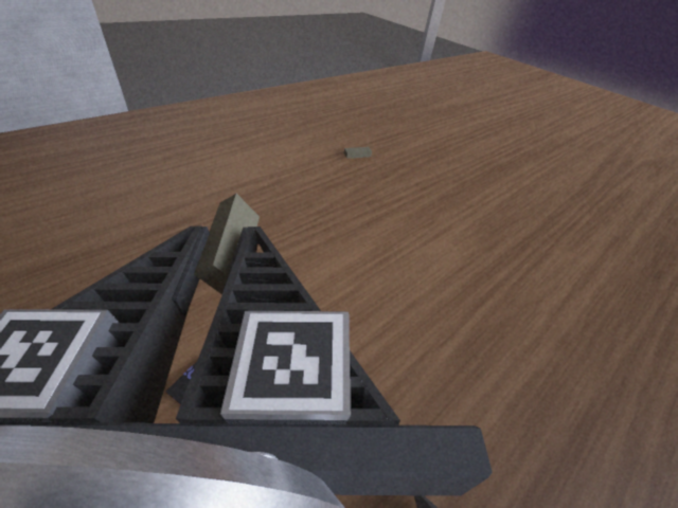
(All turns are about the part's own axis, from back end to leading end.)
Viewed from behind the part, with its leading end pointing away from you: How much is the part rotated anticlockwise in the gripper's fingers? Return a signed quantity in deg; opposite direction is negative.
30
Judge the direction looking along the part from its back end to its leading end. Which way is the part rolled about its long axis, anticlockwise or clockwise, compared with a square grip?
anticlockwise
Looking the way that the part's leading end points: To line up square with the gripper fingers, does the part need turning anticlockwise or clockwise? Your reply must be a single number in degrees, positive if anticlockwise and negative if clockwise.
-30
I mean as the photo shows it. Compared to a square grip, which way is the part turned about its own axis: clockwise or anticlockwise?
anticlockwise
